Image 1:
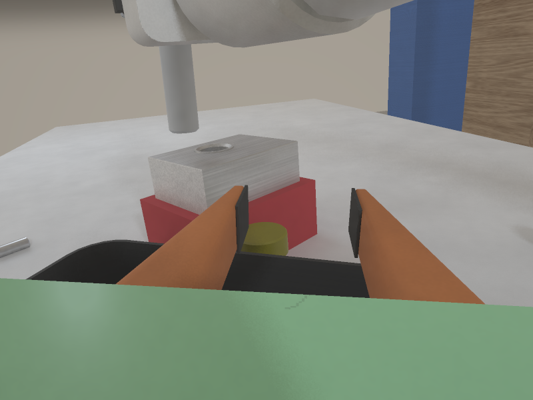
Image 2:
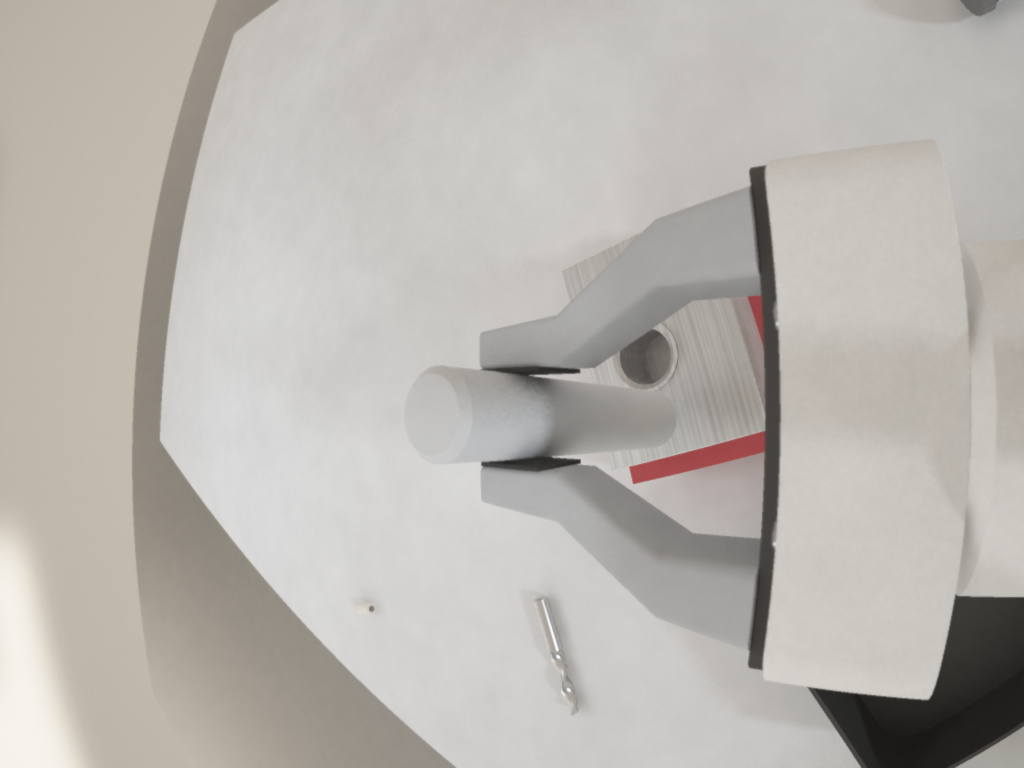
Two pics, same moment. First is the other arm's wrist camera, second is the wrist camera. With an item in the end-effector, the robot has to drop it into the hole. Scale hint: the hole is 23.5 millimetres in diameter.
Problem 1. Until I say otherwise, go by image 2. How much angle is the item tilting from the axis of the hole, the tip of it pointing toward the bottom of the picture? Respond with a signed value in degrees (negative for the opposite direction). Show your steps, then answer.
Tip at [652, 419]
50 mm back along its center line: [580, 418]
If it were straight, that would be at [580, 426]
The difference has a component of 8.2 px toward the top of the picture
At about 3.46 px/mm, that's 8.2 / 3.46 = 2.4 mm
Its rear end leans asin(2.4 / 50) = 3° that way, so its tip points toward the bottom of the picture
Answer: 3
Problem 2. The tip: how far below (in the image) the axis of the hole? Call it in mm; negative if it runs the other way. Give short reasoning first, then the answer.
Tip at [652, 419], hole at [642, 355]
Gap along the axis ≈ 17.7 mm
Pushed straight in, it lands at [671, 417]
Its miss has a component of 61.1 px toward the bottom of the picture
Scale that way ≈ 2.51 px/mm
Offset = 61.1 / 2.51 = 24.3 mm
Answer: 24.3
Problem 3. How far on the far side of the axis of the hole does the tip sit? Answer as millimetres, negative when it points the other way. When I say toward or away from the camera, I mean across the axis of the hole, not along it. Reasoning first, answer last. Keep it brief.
Image 2: tip at [652, 419], hole at [642, 355]
Image 1: tip at [184, 131], hole at [214, 147]
Let g be the gap along the axis, d the offset away from image 2's camera, and s the offset downward in image 2
s ≈ 24.4 mm
In image 2 it looks -6.8 mm out along the axis: 0.44 g + 0.89 d - 0.11 s = -6.8
In image 1 it looks 13.3 mm out along the axis: 0.98 g + 0.19 d - 0.06 s = 13.3
Solving: g = 17.7 mm, d = -13.4 mm
Answer: -13.4
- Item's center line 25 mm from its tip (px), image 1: [180, 94]
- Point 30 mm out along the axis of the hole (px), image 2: [606, 351]
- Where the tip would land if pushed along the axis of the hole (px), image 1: [188, 156]
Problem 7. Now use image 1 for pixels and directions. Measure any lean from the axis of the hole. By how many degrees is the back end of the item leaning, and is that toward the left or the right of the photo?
3°, toward the right.
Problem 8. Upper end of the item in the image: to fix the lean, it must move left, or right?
left
